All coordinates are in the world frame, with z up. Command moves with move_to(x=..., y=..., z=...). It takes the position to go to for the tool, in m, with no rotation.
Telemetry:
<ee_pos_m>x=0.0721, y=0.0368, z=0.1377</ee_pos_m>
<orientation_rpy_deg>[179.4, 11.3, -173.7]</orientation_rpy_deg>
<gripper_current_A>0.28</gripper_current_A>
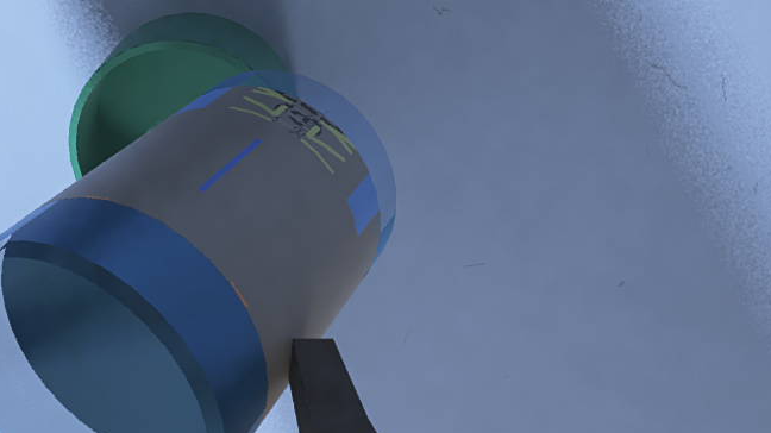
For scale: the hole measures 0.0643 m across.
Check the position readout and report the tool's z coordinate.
0.1377 m
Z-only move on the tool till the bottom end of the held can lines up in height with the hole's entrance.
move_to(x=0.0721, y=0.0368, z=0.1031)
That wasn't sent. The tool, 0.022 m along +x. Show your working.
Now at x=0.0721, y=0.0368, z=0.1377
Move by x=0.0220, y=0.0000, z=0.0000
x: 0.0721 + 0.0220 = 0.0941
y: 0.0368 + 0.0000 = 0.0368
z: 0.1377 + 0.0000 = 0.1377
So: move_to(x=0.0941, y=0.0368, z=0.1377)
